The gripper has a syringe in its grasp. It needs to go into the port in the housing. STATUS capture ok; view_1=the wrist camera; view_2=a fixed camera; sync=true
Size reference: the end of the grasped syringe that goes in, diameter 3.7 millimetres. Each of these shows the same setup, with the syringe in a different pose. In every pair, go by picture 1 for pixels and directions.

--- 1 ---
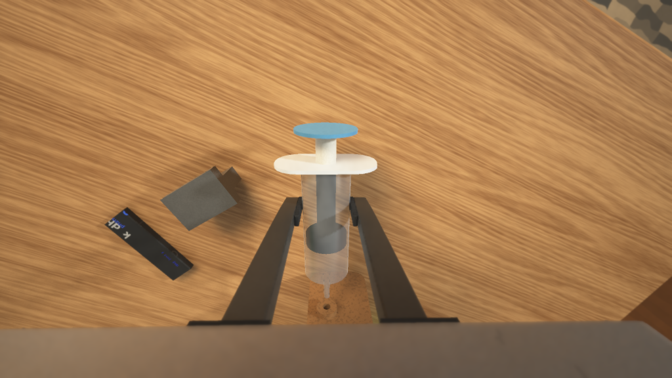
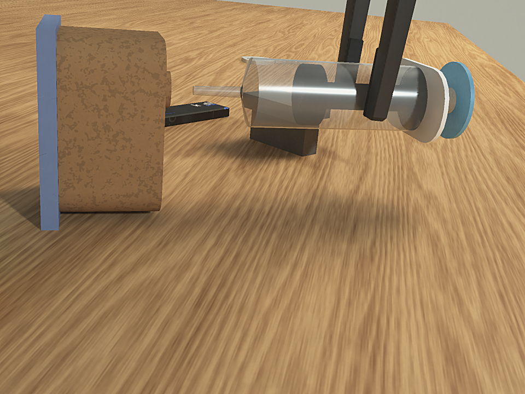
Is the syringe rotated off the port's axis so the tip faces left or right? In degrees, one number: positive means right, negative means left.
0

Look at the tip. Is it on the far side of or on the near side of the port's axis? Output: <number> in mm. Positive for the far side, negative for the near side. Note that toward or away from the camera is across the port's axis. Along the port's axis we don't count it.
-0.1
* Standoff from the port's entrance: 7.7 mm

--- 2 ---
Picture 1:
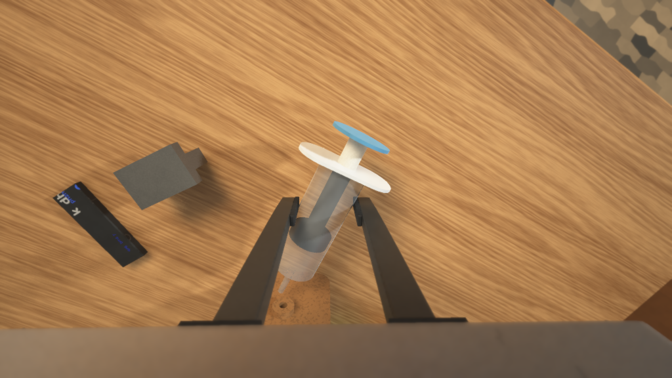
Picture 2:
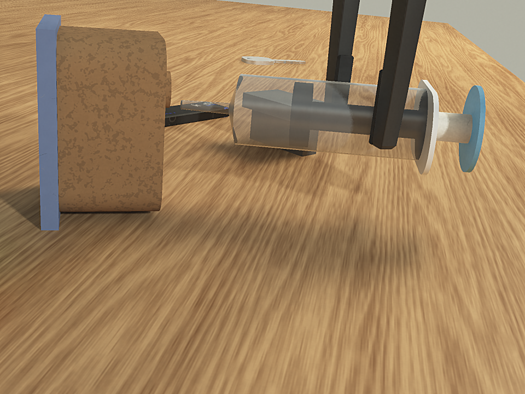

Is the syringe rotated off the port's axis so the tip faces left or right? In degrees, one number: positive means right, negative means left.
-20

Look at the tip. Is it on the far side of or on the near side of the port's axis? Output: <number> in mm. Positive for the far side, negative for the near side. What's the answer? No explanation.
5.5
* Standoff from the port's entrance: 4.5 mm

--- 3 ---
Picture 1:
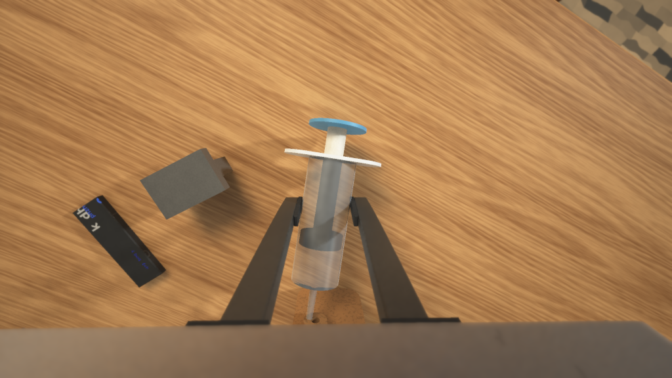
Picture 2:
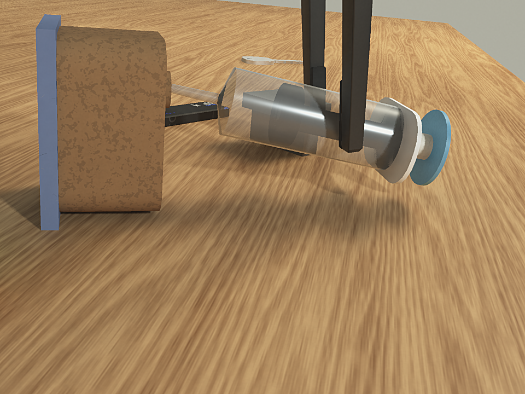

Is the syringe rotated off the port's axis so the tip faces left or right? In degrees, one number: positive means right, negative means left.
-5

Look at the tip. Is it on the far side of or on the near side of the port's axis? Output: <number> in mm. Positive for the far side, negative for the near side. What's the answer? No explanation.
0.2
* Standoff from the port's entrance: 0.9 mm
